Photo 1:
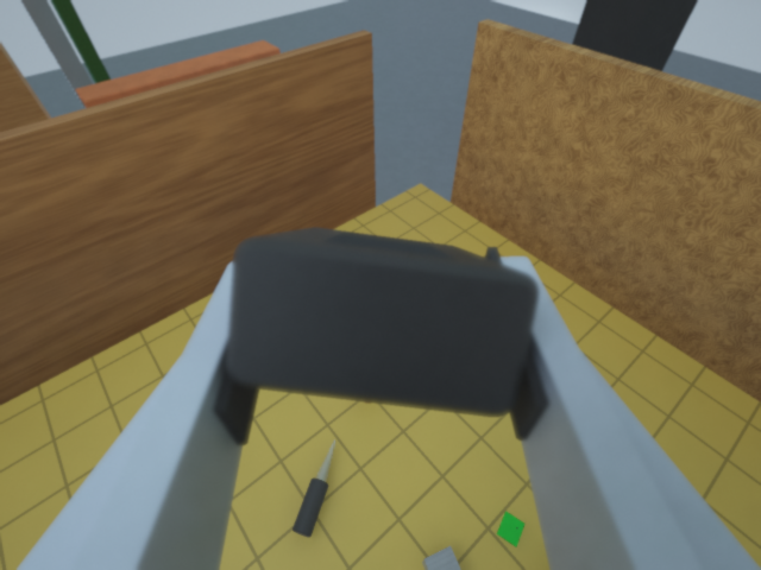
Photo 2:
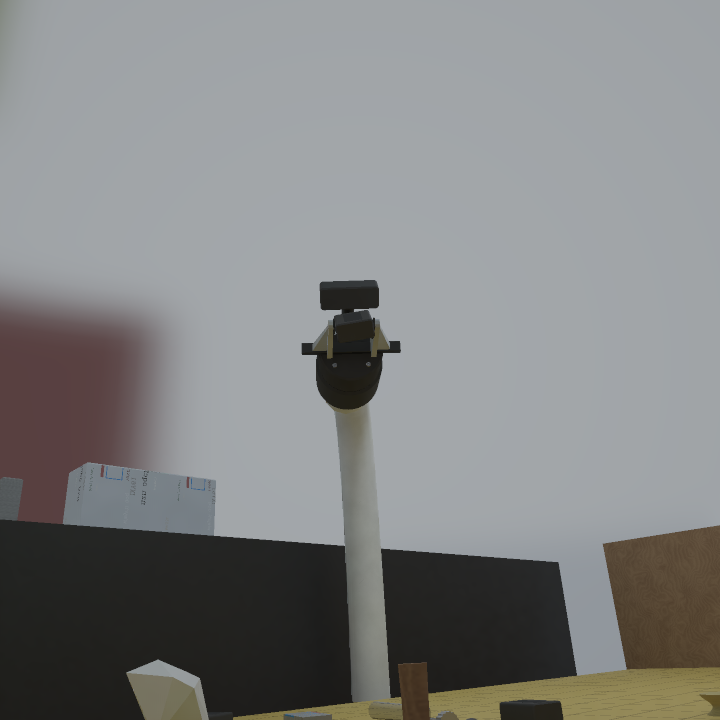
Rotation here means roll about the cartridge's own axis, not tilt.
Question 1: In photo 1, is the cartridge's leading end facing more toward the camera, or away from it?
away
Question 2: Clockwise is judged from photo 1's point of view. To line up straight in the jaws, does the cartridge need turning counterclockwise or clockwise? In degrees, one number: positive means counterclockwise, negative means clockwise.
9
